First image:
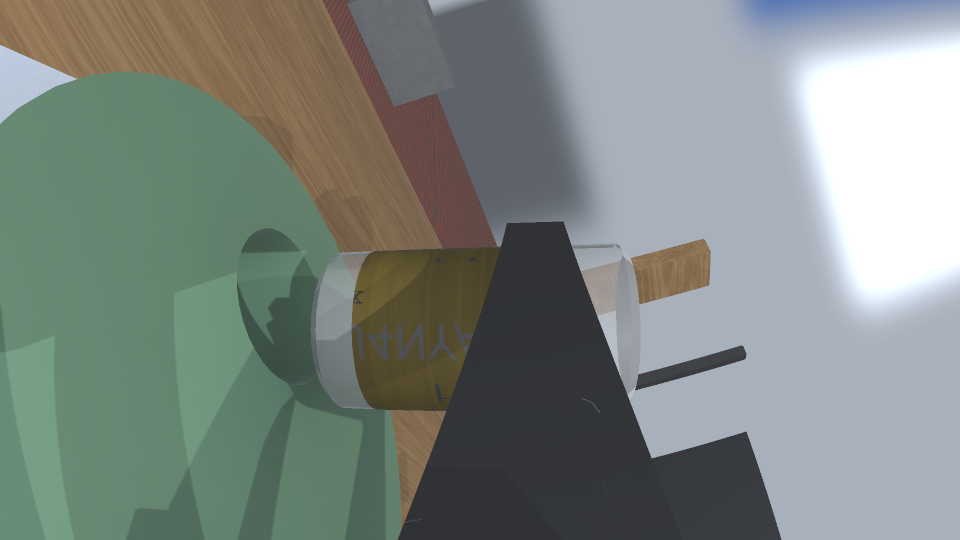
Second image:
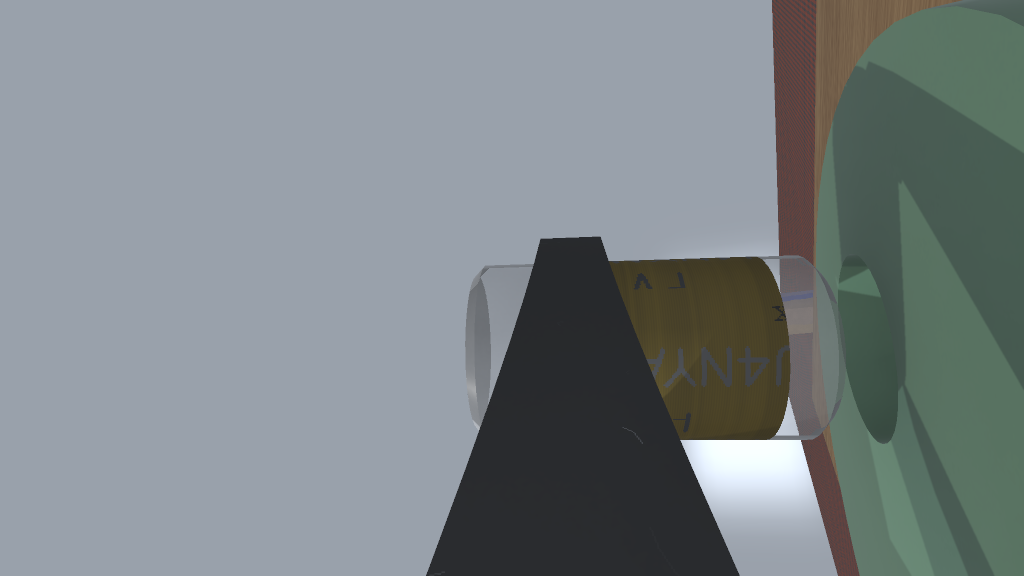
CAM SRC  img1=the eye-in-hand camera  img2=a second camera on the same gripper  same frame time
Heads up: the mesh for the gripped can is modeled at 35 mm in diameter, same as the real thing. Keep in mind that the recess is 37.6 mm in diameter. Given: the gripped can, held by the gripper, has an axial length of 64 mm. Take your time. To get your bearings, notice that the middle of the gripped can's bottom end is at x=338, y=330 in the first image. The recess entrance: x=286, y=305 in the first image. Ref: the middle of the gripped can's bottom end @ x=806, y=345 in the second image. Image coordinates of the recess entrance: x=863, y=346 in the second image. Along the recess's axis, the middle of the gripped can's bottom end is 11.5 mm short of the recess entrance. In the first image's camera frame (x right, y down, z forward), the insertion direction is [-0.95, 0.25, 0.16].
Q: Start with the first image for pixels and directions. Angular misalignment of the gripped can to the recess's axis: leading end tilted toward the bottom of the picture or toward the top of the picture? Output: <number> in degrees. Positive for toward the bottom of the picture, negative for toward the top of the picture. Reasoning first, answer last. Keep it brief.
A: Leading end at x=338, y=330
50 mm back along its center line: x=563, y=327
If it were straight, that would be at x=556, y=275
The difference has a component of 53.4 px toward the bottom of the picture
At about 4.75 px/mm, that's 53.4 / 4.75 = 11.2 mm
Its tail end leans asin(11.2 / 50) = 13° that way, so its leading end points toward the top of the picture
Answer: -13

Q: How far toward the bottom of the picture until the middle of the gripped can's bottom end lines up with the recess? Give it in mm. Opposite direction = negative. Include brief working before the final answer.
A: Leading end at x=338, y=330, recess at x=286, y=305
Gap along the axis ≈ 11.5 mm
Pushed straight in, it lands at x=297, y=340
Its miss has a component of 36.5 px toward the bottom of the picture
Scale that way ≈ 4.27 px/mm
Offset = 36.5 / 4.27 = 8.5 mm
Answer: -8.5

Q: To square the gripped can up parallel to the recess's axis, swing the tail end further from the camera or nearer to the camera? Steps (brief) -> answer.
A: If it were straight, the gripped can would be seen about 64° from end-on
It's seen about 68° from end-on
Its tail end leans 68 - 64 = 4° further from the camera, so its leading end points nearer to the camera
Answer: Nearer

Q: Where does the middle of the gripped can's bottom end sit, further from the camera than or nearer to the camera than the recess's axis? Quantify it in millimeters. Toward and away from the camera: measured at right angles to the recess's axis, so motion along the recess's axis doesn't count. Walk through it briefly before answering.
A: The first image: leading end at x=338, y=330, recess at x=286, y=305
The second image: leading end at x=806, y=345, recess at x=863, y=346
Let g be the gap along the axis, d the offset away from the first image's camera, and s the offset downward in the first image
s ≈ 8.5 mm
In the first image it looks 10.1 mm out along the axis: 0.86 g + 0.51 d - 0.02 s = 10.1
In the second image it looks -1.0 mm across the axis (down is positive): -1.0 d - 0.03 s = -1.0
Solving: g = 11.5 mm, d = 0.7 mm
Answer: 0.7 mm further
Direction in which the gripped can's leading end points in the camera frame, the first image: [-0.99, 0.03, 0.11]
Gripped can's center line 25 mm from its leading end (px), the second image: x=673, y=347
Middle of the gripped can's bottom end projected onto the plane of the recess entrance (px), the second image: x=874, y=340

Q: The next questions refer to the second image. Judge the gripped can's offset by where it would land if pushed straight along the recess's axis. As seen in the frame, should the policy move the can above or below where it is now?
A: Below

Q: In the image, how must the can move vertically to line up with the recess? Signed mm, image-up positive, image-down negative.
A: -1.0 mm
